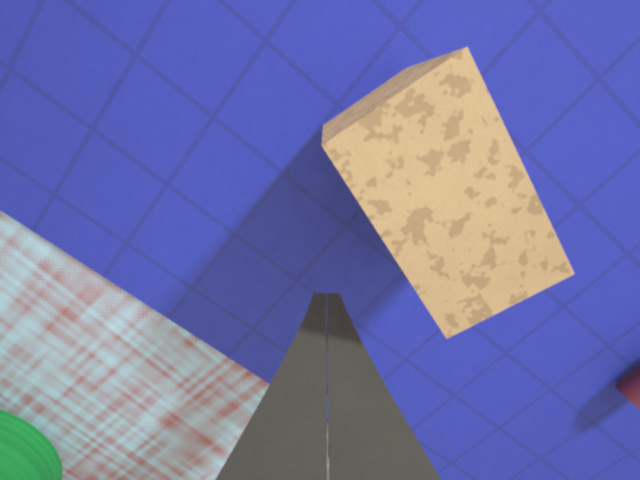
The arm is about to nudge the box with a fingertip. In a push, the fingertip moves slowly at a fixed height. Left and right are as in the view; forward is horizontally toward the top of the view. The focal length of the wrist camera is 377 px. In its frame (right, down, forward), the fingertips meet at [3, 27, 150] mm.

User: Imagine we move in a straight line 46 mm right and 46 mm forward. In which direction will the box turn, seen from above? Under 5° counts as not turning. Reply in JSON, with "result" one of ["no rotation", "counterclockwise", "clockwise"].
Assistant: {"result": "counterclockwise"}
